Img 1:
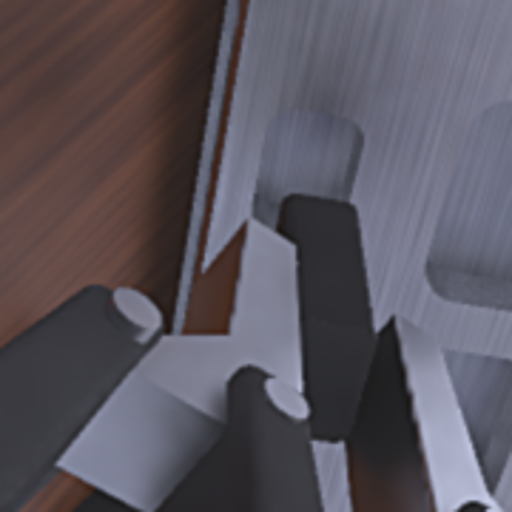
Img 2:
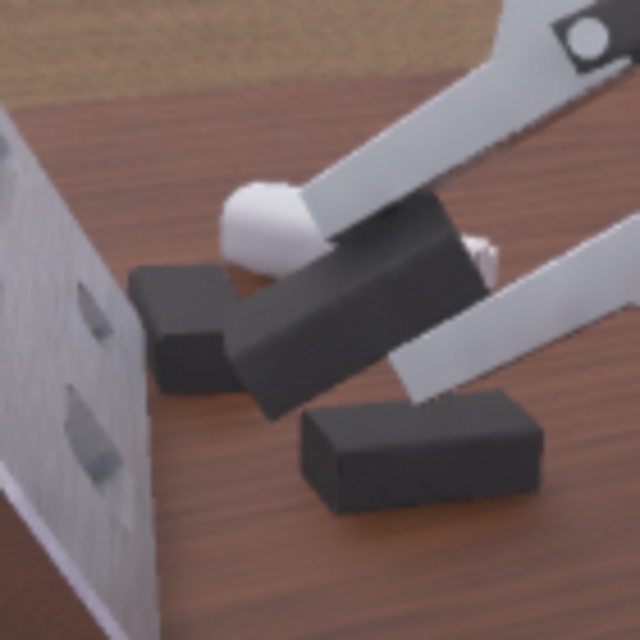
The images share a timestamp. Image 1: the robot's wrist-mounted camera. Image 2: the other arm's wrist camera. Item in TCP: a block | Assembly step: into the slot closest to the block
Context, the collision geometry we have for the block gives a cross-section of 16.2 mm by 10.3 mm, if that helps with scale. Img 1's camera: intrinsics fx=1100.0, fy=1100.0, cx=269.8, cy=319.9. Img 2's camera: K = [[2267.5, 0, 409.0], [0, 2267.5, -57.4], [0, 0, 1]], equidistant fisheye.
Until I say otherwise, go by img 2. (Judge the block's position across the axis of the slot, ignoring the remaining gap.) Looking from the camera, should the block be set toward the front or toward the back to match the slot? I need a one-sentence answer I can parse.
It should be set toward the front.
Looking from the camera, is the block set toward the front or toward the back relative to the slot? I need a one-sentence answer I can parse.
It is set toward the back.
